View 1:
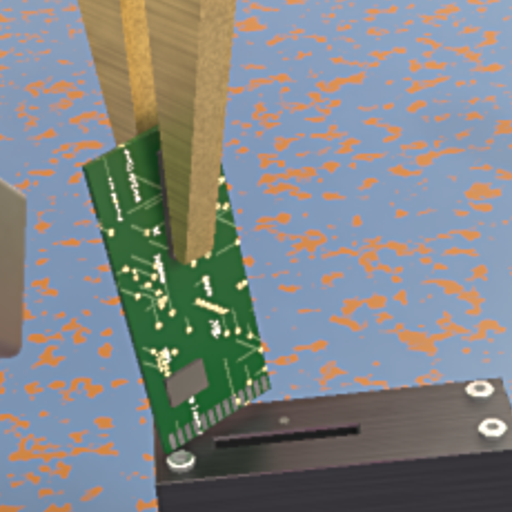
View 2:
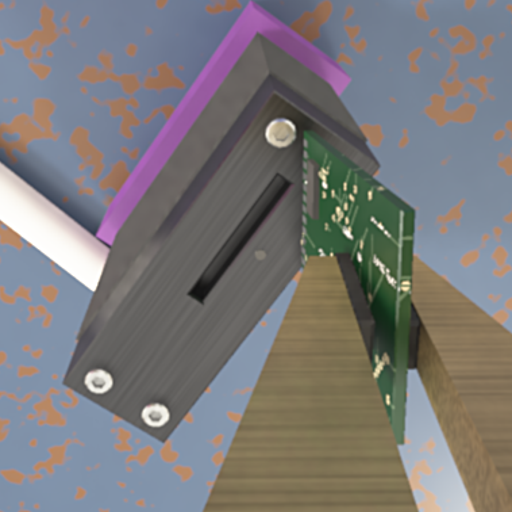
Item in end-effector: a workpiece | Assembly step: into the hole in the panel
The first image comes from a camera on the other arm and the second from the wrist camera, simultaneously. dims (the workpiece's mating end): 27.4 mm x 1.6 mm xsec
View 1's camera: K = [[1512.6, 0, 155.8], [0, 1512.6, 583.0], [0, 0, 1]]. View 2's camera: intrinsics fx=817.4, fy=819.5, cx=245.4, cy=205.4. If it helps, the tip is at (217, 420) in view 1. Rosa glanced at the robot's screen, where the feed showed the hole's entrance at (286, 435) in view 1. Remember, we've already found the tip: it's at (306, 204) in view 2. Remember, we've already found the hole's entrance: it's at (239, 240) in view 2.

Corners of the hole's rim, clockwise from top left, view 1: (214, 438), (357, 424), (359, 433), (215, 447)
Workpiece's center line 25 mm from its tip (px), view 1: (191, 316)
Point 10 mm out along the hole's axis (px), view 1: (283, 394)
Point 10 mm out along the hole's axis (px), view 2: (240, 260)
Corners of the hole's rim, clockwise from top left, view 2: (277, 175), (291, 185), (203, 302), (189, 293)
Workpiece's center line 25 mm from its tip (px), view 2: (333, 240)
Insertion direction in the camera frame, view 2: [-0.02, -0.31, 0.95]
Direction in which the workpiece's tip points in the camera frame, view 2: [-0.09, -0.22, 0.97]
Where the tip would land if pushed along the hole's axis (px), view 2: (306, 202)
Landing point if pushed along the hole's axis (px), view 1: (218, 426)
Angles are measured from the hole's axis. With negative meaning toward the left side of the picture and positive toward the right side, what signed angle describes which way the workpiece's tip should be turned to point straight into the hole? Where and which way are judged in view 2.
+5°
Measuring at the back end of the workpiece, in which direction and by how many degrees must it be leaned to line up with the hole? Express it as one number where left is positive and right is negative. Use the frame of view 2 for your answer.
+5°
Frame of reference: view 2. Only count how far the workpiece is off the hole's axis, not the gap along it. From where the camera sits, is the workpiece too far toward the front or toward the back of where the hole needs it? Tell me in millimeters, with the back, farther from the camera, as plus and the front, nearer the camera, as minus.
-5.6 mm
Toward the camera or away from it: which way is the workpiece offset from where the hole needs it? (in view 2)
Toward
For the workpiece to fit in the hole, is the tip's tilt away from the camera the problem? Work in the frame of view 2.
Yes
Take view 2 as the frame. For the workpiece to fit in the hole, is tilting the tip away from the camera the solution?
No
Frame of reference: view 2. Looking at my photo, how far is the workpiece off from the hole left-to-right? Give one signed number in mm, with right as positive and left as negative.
+13.4 mm
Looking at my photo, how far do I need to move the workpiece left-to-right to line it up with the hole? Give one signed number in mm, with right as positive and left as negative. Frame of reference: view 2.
-13.4 mm
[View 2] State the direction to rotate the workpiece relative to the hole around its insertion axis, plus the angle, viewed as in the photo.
clockwise, 35°
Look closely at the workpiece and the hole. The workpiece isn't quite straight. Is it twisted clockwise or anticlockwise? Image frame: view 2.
anticlockwise
